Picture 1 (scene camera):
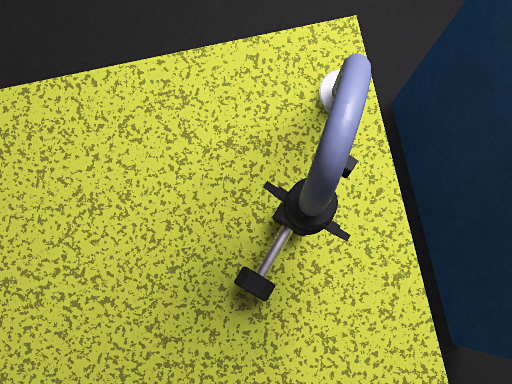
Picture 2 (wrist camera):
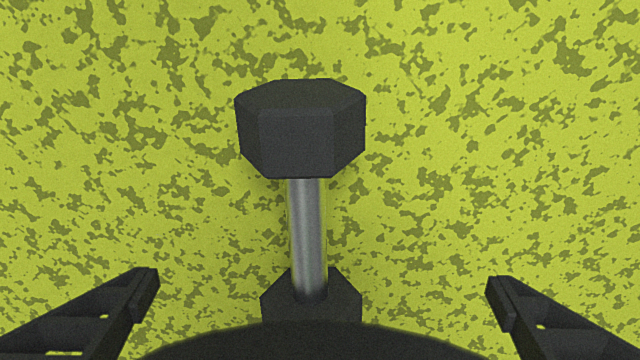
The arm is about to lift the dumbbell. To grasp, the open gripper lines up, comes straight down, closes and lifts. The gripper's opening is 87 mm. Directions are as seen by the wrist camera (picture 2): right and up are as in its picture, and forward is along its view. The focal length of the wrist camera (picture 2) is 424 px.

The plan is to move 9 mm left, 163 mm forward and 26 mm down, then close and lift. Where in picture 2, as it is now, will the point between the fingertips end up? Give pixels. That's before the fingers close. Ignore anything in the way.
(307, 260)

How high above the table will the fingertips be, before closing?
25 mm

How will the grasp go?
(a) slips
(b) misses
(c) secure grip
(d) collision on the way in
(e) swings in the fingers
e

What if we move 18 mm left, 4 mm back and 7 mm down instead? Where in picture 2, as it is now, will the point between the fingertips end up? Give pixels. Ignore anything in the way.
(252, 312)

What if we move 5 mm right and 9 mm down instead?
(340, 314)

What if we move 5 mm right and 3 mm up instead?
(340, 268)

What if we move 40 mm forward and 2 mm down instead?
(321, 259)

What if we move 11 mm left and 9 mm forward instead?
(285, 272)

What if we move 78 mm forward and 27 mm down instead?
(321, 298)

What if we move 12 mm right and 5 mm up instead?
(367, 261)

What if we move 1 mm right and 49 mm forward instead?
(323, 249)
